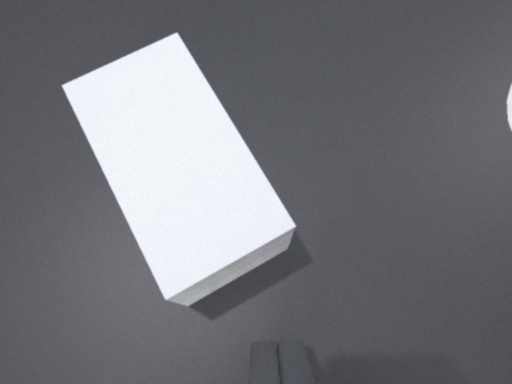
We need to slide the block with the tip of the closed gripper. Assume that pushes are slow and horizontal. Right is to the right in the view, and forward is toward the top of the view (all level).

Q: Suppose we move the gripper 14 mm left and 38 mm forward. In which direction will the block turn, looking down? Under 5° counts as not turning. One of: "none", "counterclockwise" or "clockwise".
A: none
